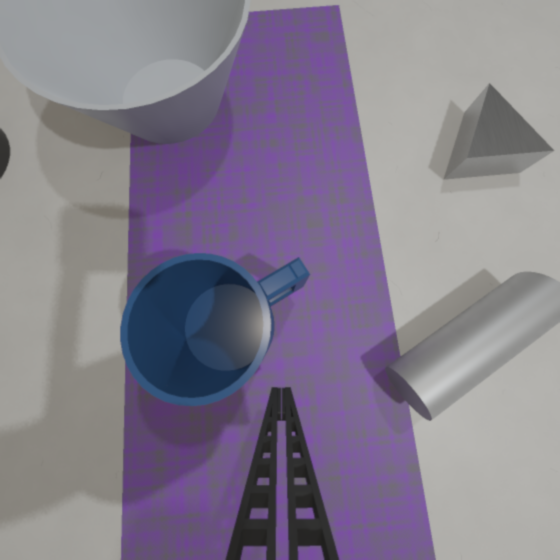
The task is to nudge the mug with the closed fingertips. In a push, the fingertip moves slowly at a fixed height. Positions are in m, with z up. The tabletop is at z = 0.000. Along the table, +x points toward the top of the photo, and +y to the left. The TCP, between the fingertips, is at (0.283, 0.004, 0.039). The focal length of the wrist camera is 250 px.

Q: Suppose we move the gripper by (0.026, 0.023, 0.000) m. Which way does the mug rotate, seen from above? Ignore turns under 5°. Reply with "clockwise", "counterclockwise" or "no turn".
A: no turn
